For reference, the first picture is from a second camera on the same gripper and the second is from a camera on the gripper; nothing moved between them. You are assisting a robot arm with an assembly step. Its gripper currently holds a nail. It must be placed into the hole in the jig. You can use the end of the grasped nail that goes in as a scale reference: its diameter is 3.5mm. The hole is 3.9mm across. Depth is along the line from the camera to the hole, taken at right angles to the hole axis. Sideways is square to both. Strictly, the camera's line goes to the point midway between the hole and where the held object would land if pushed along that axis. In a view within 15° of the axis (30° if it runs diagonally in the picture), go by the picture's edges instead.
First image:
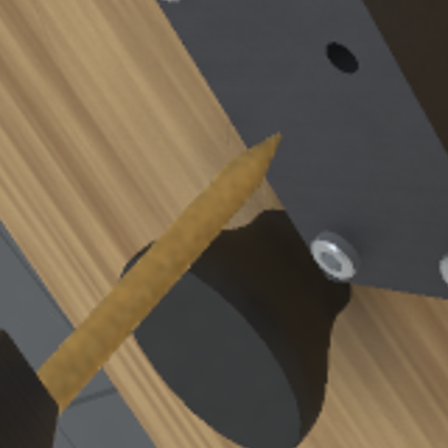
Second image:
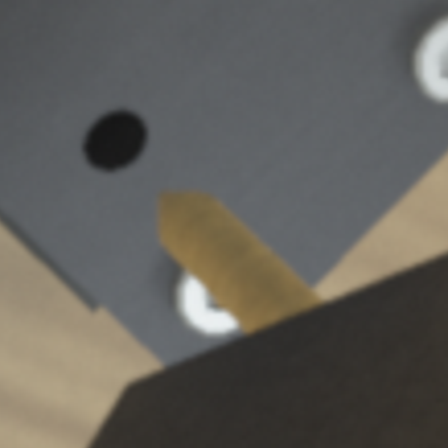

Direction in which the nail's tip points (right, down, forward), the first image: [0.57, -0.53, 0.63]
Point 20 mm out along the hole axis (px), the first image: (217, 197)
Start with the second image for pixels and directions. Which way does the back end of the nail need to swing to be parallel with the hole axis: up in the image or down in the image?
Up
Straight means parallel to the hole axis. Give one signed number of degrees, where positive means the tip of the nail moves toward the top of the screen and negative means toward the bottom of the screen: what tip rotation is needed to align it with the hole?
-2
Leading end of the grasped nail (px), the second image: (162, 194)
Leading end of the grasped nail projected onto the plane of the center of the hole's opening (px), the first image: (346, 59)
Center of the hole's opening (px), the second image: (115, 140)
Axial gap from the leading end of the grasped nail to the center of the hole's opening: 11.4 mm
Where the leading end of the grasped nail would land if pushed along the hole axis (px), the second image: (106, 147)
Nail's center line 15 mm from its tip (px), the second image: (248, 280)
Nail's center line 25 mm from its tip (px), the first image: (100, 334)
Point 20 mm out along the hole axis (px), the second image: (222, 227)
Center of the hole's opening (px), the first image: (341, 58)
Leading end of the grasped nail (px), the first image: (279, 135)
